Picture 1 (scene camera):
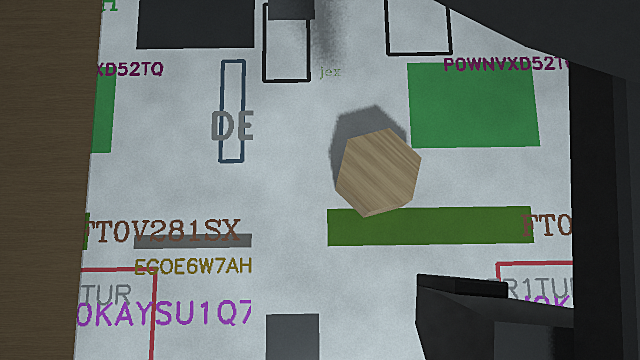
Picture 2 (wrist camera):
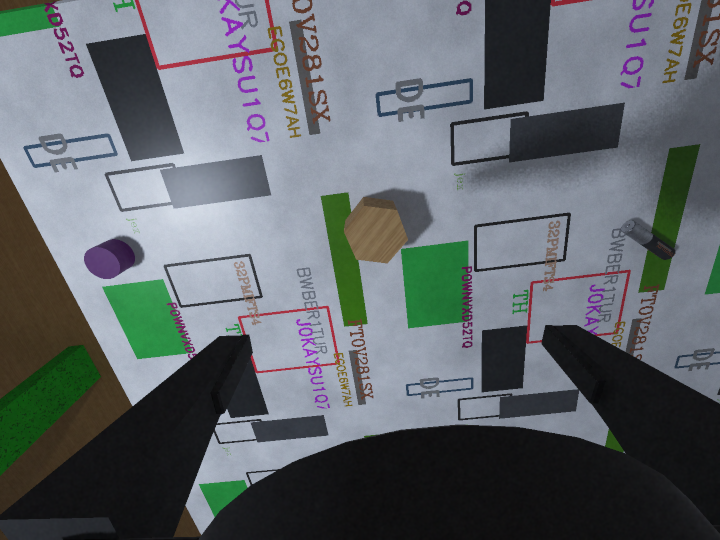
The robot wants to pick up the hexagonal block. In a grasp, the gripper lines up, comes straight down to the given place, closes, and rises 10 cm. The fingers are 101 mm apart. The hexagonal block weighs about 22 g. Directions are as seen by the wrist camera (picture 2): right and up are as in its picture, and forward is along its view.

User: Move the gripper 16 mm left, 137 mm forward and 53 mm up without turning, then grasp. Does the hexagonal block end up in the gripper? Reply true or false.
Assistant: true

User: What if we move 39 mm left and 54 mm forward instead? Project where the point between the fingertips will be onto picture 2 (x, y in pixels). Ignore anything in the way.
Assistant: (308, 317)

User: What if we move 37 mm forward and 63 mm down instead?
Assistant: (387, 461)
